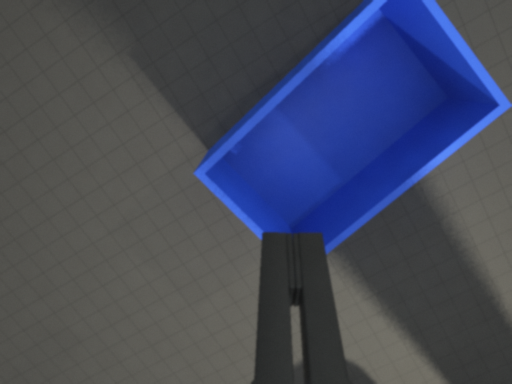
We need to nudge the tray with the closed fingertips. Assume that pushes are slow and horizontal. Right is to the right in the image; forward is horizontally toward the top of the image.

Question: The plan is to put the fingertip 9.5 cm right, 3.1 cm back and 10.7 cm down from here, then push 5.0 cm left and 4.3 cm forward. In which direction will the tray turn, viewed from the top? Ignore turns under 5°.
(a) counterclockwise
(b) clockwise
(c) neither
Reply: c

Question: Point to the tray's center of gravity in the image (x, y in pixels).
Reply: (334, 130)
